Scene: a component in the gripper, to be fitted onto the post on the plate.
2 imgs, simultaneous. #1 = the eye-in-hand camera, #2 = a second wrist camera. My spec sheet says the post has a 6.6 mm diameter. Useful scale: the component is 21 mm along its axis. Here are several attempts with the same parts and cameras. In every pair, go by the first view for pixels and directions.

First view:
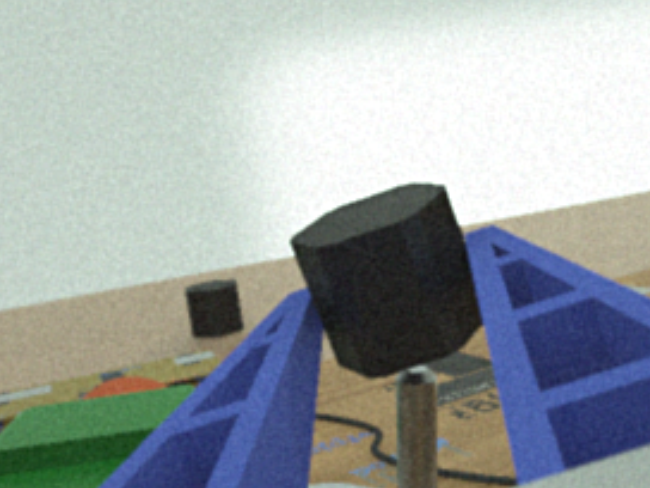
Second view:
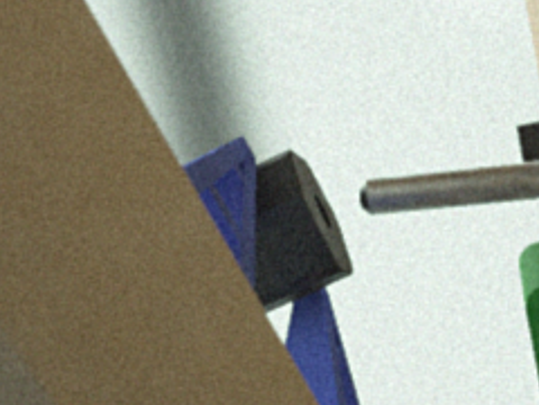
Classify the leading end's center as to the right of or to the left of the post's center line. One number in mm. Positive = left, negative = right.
0.2
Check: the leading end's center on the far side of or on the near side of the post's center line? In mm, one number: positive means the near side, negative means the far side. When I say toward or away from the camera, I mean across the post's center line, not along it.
4.5

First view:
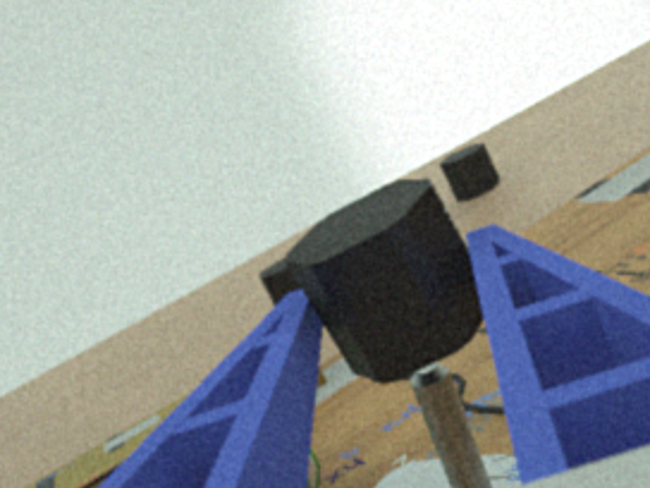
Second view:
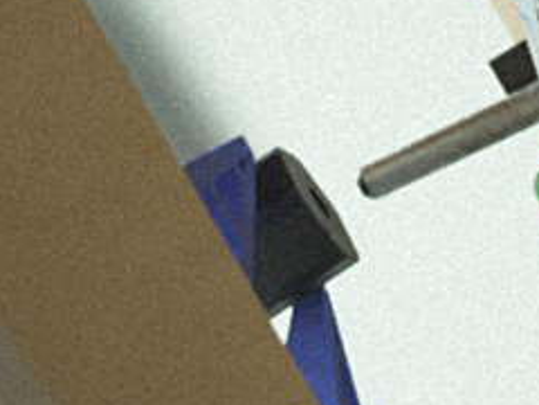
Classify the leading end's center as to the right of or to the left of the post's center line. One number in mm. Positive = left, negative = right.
-1.4
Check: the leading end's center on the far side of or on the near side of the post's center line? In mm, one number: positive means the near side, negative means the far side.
4.1

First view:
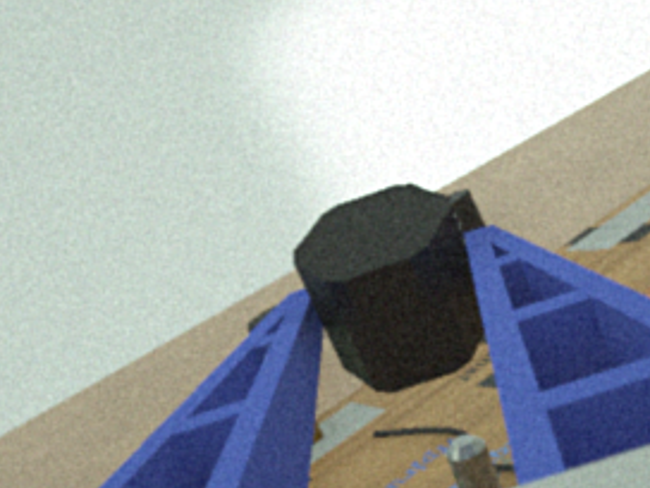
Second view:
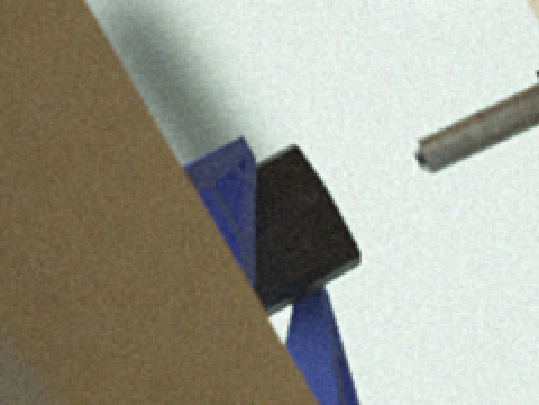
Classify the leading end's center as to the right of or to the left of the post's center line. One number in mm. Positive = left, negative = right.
1.2
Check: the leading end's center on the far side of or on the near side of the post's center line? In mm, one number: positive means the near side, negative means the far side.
-3.7

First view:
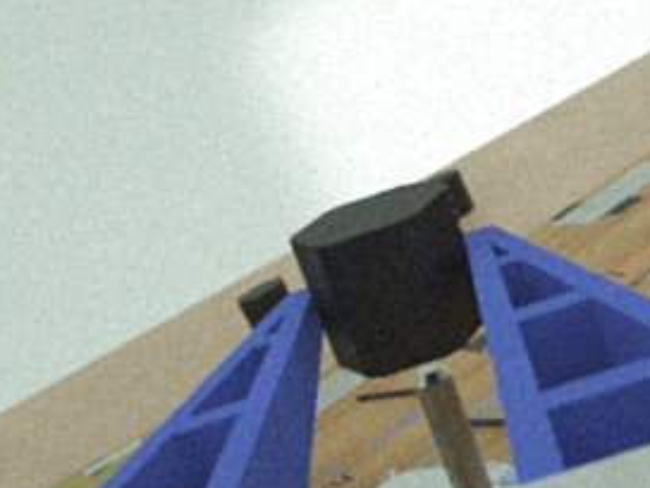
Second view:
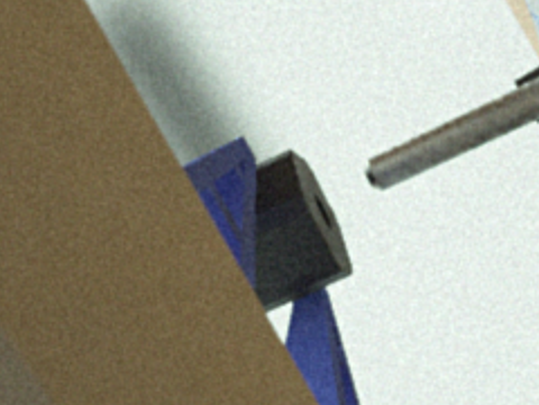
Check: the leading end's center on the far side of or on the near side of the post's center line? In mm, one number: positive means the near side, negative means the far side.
7.8

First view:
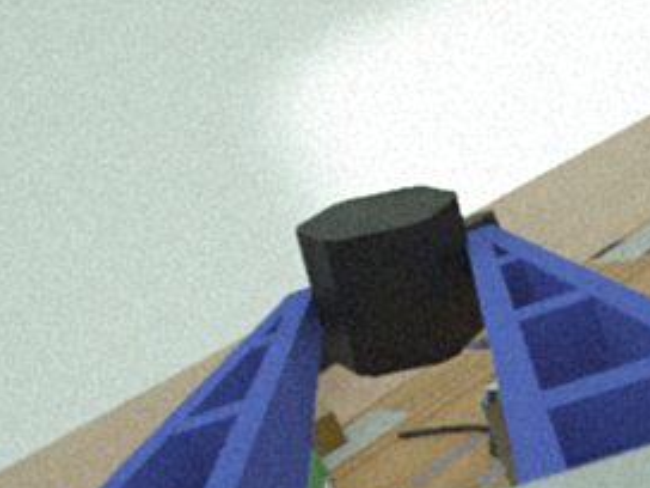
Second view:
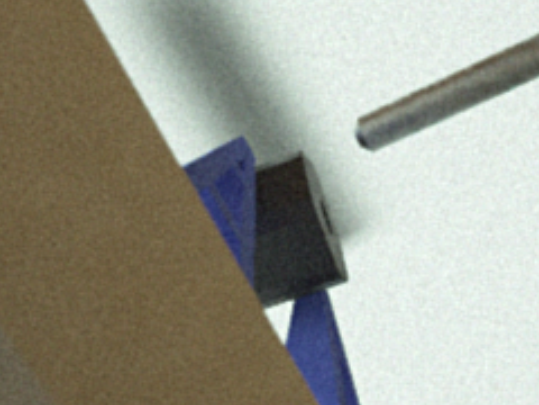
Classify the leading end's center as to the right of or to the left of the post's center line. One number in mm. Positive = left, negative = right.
10.6
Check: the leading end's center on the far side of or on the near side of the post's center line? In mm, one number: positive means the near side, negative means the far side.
-1.5
